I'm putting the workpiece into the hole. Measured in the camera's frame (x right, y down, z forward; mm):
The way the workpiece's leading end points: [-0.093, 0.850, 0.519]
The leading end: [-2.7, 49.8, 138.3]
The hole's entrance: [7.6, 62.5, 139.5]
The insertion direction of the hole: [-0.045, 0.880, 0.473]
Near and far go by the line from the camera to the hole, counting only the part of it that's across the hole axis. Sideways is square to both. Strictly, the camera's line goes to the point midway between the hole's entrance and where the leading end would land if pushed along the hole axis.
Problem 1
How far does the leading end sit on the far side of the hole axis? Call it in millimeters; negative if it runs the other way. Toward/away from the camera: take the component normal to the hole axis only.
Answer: 4.0

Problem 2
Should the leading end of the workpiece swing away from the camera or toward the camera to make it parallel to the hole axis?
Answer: toward

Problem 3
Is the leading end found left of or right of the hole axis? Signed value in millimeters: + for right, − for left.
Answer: -11.2

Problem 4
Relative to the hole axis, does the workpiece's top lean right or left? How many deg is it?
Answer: right, 3.0°
